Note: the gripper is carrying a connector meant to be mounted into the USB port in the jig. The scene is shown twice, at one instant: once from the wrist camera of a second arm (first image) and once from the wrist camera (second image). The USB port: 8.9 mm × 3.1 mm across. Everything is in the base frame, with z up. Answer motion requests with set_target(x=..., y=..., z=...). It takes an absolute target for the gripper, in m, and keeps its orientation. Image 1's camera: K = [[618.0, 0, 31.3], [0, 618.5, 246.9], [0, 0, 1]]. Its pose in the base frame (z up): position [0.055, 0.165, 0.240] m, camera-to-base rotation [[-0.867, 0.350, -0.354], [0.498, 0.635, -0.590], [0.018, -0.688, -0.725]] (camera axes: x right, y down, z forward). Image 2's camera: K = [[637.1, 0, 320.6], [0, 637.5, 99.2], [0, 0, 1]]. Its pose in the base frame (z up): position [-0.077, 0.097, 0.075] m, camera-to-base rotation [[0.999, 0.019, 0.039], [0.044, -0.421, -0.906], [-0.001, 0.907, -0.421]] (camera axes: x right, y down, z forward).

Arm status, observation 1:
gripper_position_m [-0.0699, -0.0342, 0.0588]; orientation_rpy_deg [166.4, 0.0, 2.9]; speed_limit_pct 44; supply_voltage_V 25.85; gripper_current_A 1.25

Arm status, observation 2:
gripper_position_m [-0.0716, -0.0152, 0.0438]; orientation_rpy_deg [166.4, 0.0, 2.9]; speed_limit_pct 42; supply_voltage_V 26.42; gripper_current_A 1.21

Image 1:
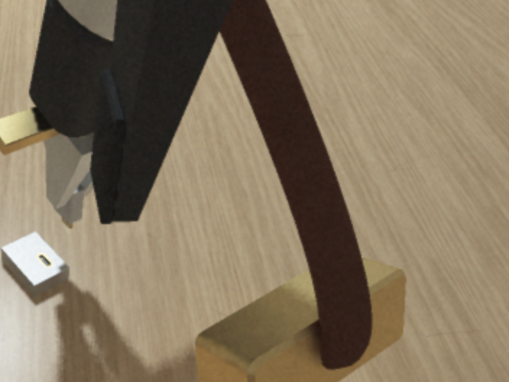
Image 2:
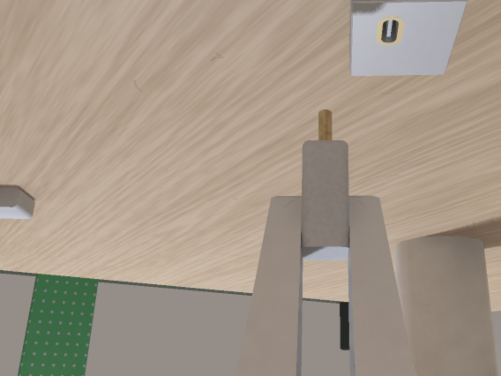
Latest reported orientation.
[166.4, 0.0, 2.9]
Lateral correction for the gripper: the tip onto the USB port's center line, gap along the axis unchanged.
set_target(x=-0.0587, y=-0.0136, z=0.0438)
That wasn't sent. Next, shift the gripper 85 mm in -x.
set_target(x=-0.1566, y=-0.0152, z=0.0438)
